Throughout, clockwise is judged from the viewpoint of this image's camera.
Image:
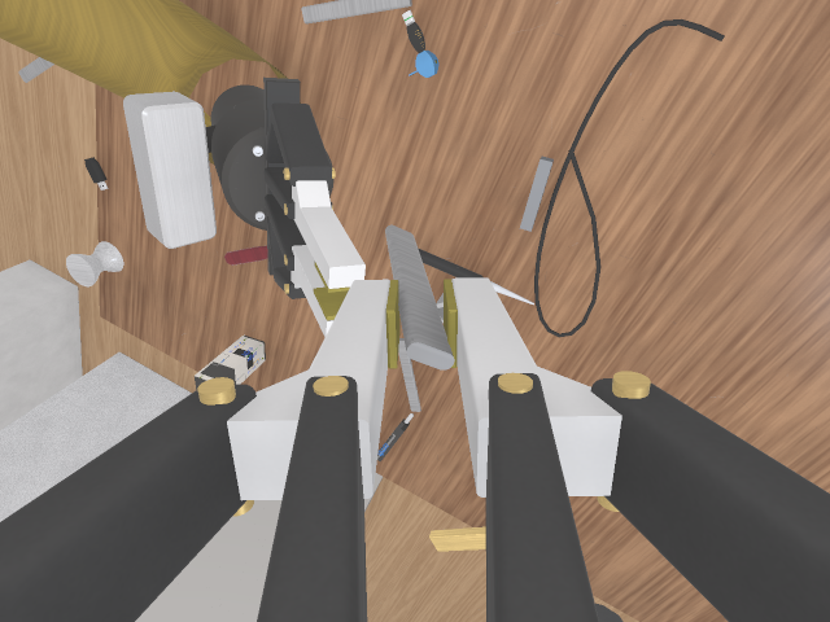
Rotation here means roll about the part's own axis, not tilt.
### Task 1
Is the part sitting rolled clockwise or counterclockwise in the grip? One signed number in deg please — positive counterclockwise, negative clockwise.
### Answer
-27
